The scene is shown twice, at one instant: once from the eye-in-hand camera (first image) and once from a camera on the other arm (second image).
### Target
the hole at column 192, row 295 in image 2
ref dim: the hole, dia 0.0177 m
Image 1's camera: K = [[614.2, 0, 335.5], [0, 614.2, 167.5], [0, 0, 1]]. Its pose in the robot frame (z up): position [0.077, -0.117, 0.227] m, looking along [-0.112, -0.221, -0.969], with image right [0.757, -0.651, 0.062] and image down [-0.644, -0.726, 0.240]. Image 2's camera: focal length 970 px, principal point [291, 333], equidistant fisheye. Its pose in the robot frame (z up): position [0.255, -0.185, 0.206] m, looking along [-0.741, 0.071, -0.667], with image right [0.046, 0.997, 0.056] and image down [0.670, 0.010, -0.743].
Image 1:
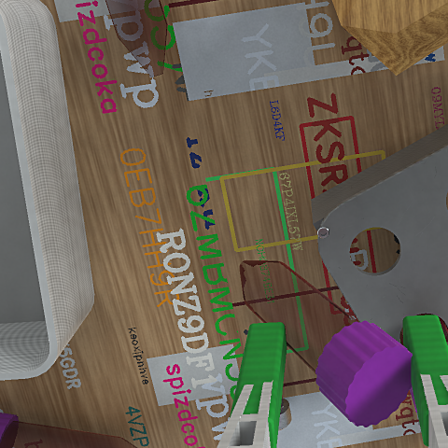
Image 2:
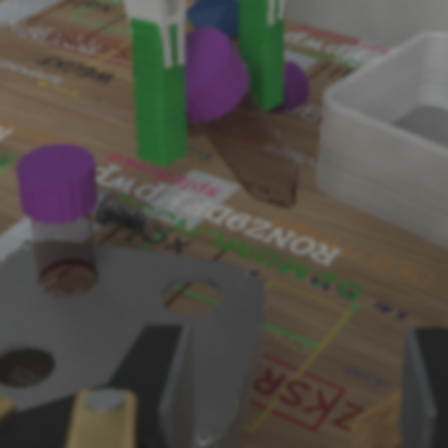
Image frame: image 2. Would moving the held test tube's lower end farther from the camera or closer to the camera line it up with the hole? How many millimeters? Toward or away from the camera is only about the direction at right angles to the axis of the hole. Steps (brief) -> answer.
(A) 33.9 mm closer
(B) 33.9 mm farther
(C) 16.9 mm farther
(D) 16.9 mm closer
Image 2: tip at [289, 203], hole at [192, 295]
Image 1: tip at [245, 266], hole at [375, 251]
Let g be the gap along the axis, d the offset away from image 2's camera, and s the offset to the right in image 2
s ≈ 27.4 mm
In image 2 it looks 27.7 mm out along the axis: 0.77 g + 0.64 d - 0.04 s = 27.7
In image 1 it looks -41.4 mm across the axis (right is positive): -0.93 d - 0.36 s = -41.4
Solving: g = 9.2 mm, d = 33.9 mm
=> A

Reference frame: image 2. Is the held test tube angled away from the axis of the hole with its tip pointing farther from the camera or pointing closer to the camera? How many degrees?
22° farther
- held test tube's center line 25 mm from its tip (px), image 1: [284, 301]
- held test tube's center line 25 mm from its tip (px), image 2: [258, 157]
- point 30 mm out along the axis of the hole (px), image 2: [191, 207]
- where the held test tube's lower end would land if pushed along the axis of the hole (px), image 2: [287, 228]
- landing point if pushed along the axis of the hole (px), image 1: [247, 255]
